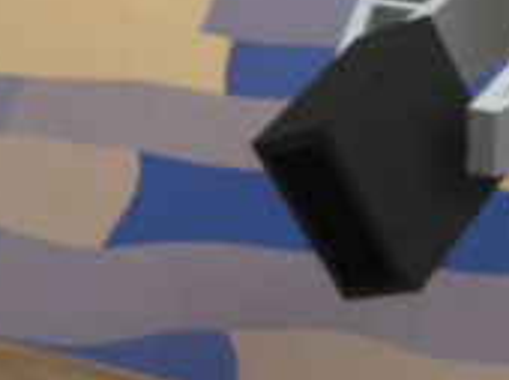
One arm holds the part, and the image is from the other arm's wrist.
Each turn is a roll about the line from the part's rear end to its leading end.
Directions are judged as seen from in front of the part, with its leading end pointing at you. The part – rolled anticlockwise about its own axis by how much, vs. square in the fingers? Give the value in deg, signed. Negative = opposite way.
24
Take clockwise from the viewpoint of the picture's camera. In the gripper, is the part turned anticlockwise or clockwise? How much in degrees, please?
24 degrees anticlockwise
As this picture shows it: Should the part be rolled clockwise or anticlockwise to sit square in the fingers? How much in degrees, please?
24 degrees clockwise
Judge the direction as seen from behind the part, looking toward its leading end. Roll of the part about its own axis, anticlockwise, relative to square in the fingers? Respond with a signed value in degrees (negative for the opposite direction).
-24
